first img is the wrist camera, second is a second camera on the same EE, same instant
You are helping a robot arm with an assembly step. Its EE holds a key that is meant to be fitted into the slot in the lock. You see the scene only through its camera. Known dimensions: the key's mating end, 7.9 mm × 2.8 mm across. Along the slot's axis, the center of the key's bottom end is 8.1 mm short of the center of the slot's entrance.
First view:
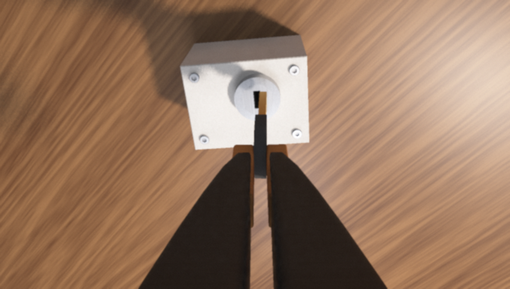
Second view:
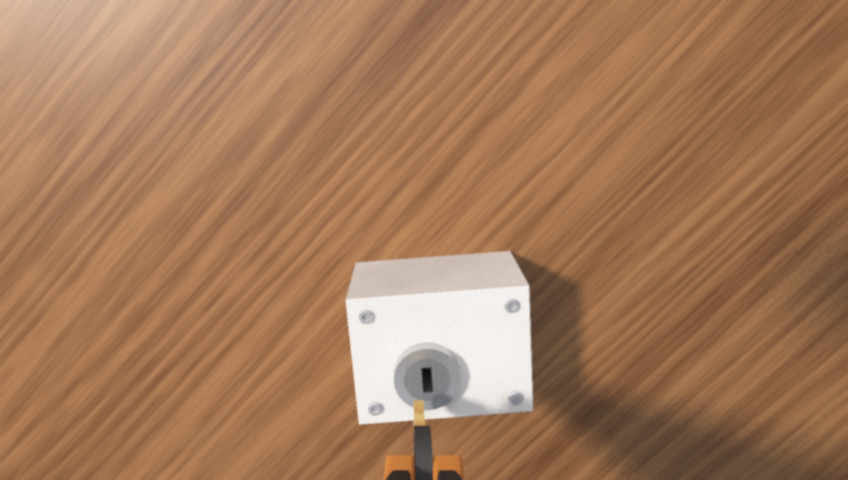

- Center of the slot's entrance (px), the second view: [427, 380]
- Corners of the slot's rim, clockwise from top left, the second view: [421, 367], [431, 367], [433, 392], [423, 392]
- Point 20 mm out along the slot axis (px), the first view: [256, 119]
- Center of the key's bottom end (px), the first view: [263, 97]
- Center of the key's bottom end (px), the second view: [418, 407]
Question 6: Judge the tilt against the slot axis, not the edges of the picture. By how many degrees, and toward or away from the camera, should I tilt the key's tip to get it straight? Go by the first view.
5 degrees, away from the camera.
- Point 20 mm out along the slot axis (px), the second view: [429, 414]
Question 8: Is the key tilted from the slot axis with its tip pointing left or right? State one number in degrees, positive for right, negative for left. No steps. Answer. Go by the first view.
+1
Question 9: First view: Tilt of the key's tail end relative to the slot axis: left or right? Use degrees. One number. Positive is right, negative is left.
-1
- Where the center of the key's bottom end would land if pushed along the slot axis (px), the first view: [263, 89]
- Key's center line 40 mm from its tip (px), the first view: [260, 152]
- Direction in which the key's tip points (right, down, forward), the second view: [-0.04, -0.17, 0.99]
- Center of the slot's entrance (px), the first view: [257, 99]
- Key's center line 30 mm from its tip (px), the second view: [421, 459]
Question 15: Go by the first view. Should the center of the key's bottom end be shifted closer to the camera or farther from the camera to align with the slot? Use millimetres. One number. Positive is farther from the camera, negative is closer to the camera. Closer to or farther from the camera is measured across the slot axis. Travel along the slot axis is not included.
+4.6
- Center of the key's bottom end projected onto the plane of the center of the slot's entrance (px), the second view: [417, 393]
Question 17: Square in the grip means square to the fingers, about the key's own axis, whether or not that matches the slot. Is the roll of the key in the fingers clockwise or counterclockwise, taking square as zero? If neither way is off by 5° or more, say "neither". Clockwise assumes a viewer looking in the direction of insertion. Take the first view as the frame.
neither
